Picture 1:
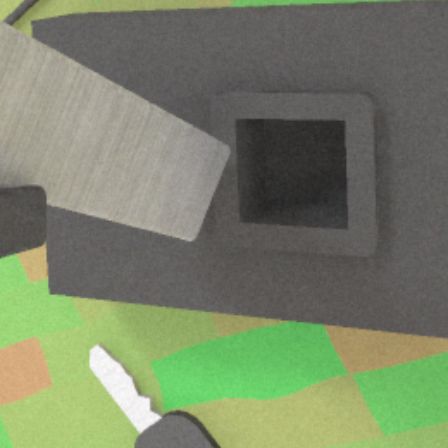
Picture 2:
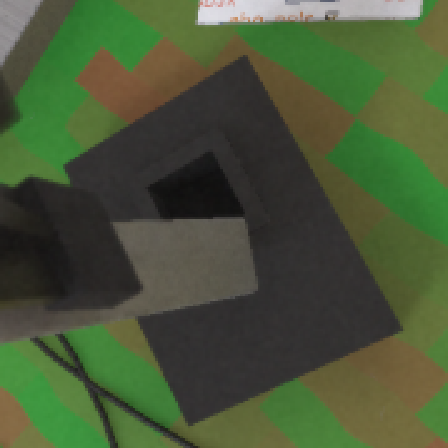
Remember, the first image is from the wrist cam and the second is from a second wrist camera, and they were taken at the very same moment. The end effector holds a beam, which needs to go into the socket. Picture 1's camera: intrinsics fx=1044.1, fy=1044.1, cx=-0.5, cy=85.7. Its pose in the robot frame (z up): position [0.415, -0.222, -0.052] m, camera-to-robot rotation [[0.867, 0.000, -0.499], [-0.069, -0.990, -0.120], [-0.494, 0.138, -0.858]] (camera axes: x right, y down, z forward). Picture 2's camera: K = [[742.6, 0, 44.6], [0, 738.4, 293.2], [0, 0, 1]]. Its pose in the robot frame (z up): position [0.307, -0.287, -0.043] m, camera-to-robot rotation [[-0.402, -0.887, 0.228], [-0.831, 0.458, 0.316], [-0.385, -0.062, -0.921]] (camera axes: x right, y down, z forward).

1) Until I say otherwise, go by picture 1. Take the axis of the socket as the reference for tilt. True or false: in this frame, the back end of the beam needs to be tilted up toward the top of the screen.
False
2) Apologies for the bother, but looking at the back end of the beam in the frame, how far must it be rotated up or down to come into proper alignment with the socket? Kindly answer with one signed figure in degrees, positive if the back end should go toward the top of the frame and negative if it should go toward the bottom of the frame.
-20.1°
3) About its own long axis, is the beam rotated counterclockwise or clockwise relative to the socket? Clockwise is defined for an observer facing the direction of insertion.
clockwise
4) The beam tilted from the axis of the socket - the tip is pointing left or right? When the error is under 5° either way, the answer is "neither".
neither
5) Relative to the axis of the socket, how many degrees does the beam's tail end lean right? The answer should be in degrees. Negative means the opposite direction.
-1.1
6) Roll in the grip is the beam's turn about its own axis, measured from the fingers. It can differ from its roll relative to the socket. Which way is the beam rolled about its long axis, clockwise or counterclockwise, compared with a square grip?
clockwise
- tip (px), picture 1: [167, 176]
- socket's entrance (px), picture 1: [290, 173]
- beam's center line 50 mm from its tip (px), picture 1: [57, 132]
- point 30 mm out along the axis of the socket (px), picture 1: [246, 209]
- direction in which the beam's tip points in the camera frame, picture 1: [0.48, 0.21, 0.85]
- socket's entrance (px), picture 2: [194, 200]
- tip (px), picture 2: [217, 261]
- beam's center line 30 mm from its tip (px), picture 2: [157, 268]
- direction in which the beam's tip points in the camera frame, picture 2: [0.65, -0.09, 0.75]
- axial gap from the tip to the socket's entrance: 1.2 cm
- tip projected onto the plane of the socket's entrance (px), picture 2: [224, 265]
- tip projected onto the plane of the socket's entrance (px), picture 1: [188, 164]
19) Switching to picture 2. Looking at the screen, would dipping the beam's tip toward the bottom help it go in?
Yes
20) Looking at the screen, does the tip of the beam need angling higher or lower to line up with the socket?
Lower
